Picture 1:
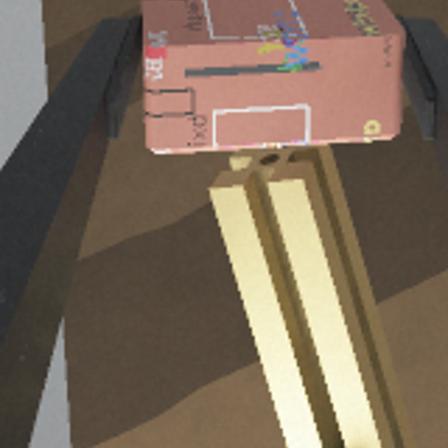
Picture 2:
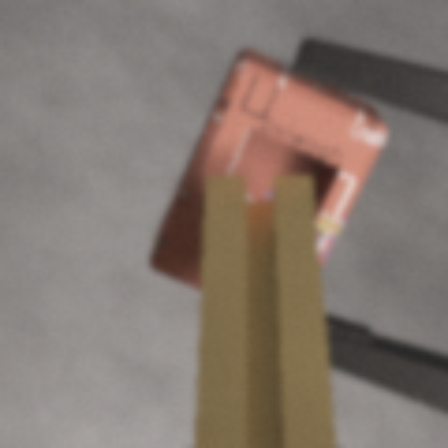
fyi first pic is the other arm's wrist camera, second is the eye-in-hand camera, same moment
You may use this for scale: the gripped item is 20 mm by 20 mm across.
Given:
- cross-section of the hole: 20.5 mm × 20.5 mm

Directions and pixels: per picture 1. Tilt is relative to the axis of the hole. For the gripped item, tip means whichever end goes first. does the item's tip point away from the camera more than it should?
yes
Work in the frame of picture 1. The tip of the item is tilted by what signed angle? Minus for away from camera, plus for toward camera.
-6°
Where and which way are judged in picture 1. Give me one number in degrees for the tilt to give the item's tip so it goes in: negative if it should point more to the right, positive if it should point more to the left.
-16°
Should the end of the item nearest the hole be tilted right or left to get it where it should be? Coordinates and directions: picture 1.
right
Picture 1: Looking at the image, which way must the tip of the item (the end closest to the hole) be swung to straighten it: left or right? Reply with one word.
right
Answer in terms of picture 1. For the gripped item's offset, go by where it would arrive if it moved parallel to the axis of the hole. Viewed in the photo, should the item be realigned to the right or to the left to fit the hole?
Left
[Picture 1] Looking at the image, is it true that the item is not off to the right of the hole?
No
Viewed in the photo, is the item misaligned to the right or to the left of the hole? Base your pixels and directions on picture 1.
Right
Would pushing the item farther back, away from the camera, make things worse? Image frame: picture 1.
Yes
